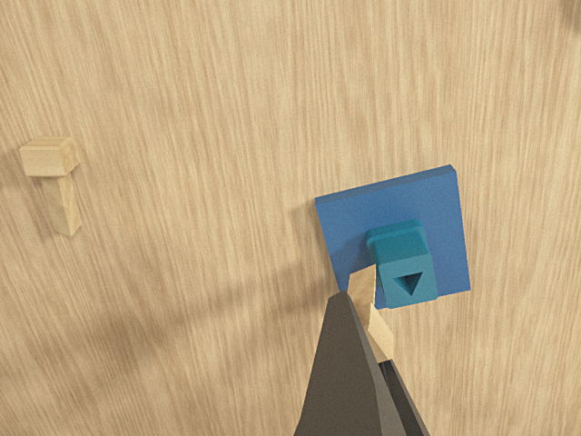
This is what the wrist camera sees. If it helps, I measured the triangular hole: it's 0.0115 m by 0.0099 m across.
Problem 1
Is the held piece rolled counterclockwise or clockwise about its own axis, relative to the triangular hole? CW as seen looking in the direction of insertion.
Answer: Counterclockwise
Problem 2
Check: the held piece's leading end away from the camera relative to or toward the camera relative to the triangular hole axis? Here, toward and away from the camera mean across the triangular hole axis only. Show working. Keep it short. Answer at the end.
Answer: Leading end at (367, 275), triangular hole at (408, 282)
Gap along the axis ≈ 2.4 mm
Pushed straight in, it lands at (366, 271)
Its miss has a component of 21.7 px toward the camera
Scale that way ≈ 2.25 px/mm
Offset = 21.7 / 2.25 = 9.6 mm
Answer: Toward
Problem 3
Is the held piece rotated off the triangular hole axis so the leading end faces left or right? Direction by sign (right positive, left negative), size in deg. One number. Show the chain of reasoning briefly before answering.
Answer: Leading end at (367, 275)
20 mm back along its center line: (363, 311)
If it were straight, that would be at (375, 310)
The difference has a component of 11.9 px left
At about 3.12 px/mm, that's 11.9 / 3.12 = 3.8 mm
Its rear end leans asin(3.8 / 20) = 11° that way, so its leading end points right
Answer: 11
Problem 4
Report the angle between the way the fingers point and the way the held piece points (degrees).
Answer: 11 degrees
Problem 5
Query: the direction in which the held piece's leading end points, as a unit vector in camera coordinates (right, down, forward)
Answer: [0.19, -0.48, 0.85]
